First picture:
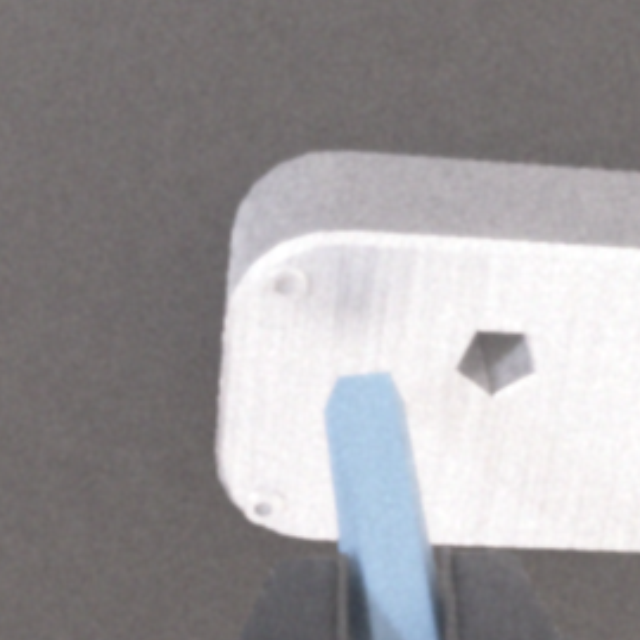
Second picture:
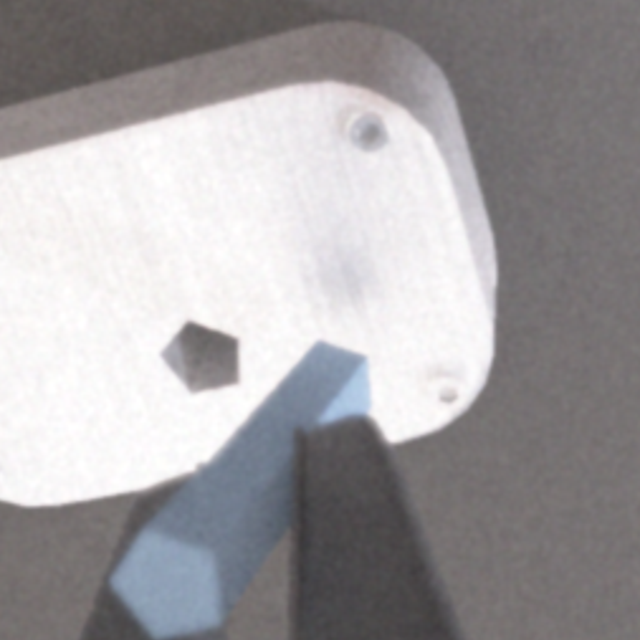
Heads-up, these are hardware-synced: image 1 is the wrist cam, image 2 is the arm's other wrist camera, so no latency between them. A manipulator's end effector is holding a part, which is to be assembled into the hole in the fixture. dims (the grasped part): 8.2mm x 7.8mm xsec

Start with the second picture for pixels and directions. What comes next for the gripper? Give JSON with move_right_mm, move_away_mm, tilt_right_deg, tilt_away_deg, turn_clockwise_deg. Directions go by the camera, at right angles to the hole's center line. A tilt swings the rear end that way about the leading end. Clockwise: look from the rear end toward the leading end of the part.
{"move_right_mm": -12.7, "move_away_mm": 7.1, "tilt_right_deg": 11, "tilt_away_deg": 8, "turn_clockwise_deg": 8}
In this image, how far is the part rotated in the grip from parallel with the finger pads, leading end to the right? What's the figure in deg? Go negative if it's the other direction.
6
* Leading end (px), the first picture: (363, 397)
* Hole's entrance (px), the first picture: (497, 362)
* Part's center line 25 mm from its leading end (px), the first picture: (398, 623)
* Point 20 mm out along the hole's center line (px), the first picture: (525, 486)
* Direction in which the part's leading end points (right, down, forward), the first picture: [-0.15, -0.61, 0.78]
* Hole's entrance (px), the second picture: (202, 359)
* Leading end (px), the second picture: (334, 380)
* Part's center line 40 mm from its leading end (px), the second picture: (184, 566)
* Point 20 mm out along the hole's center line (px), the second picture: (160, 471)
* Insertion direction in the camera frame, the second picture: [0.17, -0.46, 0.87]
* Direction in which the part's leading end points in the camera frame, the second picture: [0.32, -0.27, 0.91]
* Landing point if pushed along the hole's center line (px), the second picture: (343, 337)
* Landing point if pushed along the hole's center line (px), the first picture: (359, 348)
